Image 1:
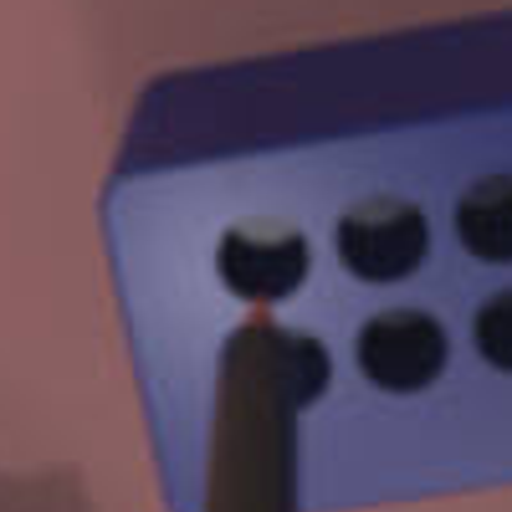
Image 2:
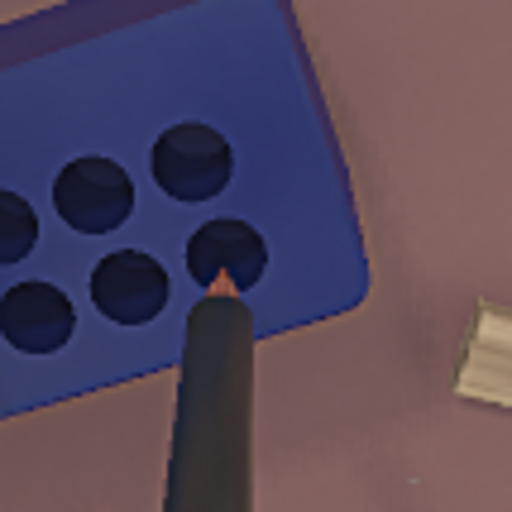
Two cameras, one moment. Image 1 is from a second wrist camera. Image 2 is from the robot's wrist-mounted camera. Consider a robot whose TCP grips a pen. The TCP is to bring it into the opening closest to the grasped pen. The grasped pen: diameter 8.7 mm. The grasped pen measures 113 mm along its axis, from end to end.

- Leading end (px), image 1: [261, 297]
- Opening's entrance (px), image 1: [263, 259]
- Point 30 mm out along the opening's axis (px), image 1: [257, 349]
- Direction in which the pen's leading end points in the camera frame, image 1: [0.03, -0.32, 0.95]
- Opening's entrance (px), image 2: [226, 256]
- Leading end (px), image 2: [223, 273]
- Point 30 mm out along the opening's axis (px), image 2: [221, 336]
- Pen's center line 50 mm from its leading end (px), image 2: [212, 431]
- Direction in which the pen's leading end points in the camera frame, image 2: [0.04, -0.31, 0.95]
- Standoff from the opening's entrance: 10.2 mm
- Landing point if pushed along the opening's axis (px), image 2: [225, 248]
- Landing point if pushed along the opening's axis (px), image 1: [262, 268]
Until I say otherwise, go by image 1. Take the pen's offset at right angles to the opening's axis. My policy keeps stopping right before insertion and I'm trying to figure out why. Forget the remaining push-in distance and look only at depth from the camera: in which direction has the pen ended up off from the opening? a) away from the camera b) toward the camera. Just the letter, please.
a
